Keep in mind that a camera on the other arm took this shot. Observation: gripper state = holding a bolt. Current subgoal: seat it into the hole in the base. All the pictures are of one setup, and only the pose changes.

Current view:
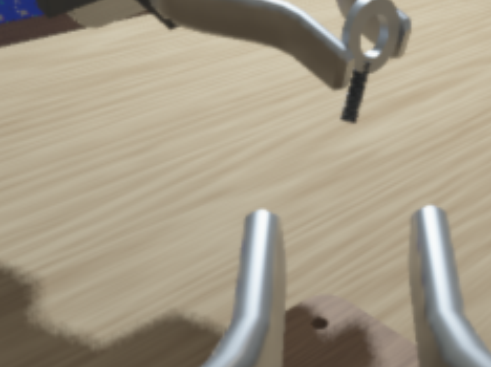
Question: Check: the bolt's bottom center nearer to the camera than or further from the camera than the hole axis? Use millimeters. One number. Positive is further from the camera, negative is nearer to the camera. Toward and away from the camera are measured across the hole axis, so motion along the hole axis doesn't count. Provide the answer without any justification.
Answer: 6.9
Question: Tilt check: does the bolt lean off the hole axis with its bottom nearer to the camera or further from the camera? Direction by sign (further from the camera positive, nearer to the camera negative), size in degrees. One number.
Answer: -14
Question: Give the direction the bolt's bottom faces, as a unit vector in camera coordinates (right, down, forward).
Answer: [-0.26, 0.89, 0.38]

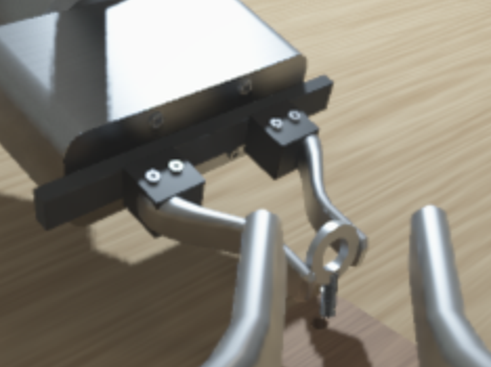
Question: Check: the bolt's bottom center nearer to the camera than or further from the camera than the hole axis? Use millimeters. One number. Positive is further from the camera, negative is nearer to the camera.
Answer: -2.6
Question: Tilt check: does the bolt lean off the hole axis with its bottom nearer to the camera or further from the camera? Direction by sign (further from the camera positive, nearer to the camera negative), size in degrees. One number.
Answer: -2
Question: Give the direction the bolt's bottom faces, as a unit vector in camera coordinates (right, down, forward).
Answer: [-0.08, 0.81, 0.59]

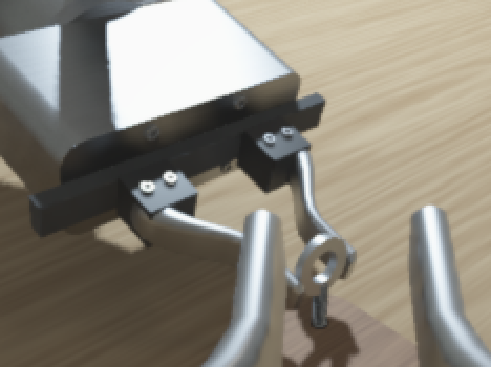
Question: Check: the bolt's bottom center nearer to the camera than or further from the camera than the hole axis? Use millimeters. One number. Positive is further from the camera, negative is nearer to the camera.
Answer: 0.0
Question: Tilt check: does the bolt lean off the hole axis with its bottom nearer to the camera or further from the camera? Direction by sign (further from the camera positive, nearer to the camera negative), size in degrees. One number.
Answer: 0
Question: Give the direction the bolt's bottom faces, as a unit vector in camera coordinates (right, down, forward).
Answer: [-0.05, 0.79, 0.61]

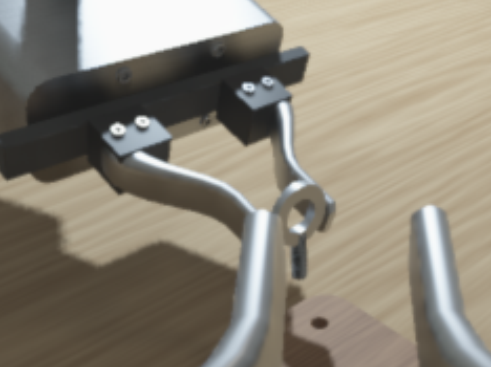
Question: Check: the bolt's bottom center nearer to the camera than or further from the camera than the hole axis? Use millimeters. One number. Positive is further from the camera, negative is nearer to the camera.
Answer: 3.6
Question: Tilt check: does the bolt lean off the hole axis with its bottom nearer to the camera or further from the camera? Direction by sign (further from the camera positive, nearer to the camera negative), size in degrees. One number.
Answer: 1
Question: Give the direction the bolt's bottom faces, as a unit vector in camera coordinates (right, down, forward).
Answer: [-0.04, 0.77, 0.63]

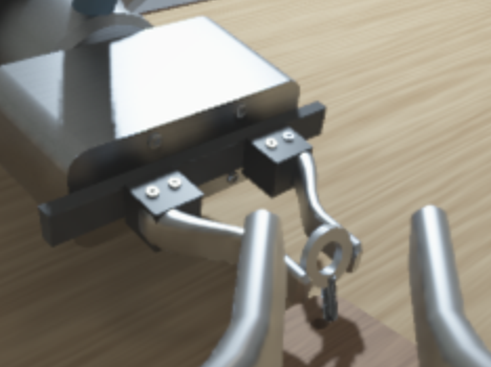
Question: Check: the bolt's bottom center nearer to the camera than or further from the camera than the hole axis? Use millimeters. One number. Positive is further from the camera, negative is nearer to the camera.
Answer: 0.7
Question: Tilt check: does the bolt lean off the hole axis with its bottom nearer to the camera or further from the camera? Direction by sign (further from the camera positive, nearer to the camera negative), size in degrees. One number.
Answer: -4
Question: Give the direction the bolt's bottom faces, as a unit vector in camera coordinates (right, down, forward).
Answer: [0.03, 0.83, 0.55]

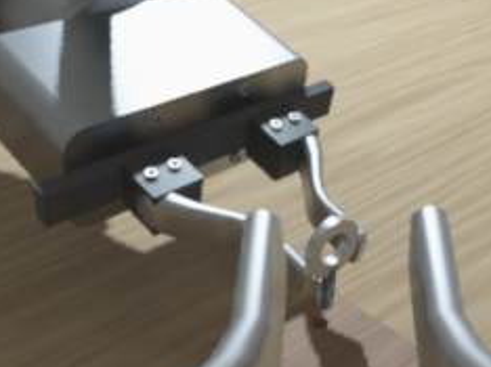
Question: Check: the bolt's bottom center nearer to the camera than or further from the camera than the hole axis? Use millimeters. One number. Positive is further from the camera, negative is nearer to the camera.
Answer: -1.2
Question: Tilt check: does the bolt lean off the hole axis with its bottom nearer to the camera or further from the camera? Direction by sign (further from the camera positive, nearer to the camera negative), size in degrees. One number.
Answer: 2
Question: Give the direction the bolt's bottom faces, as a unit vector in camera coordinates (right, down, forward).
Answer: [-0.12, 0.77, 0.63]

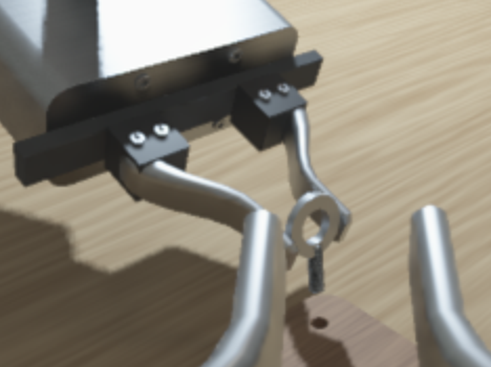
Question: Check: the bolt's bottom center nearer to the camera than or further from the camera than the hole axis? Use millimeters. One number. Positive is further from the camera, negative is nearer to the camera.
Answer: 1.3
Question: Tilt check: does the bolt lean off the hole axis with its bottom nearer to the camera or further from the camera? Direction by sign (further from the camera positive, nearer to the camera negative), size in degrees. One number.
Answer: -4
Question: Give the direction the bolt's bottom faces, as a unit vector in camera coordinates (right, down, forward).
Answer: [0.02, 0.83, 0.56]

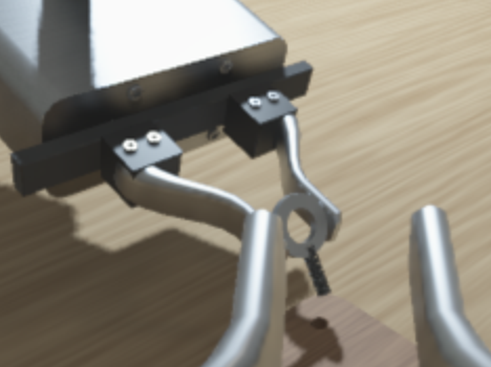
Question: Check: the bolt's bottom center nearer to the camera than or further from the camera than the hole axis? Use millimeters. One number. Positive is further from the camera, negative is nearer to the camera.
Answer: 0.8
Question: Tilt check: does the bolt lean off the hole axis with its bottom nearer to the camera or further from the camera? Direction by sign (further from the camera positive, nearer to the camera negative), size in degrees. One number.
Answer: -20
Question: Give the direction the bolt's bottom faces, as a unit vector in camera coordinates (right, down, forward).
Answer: [0.32, 0.90, 0.30]
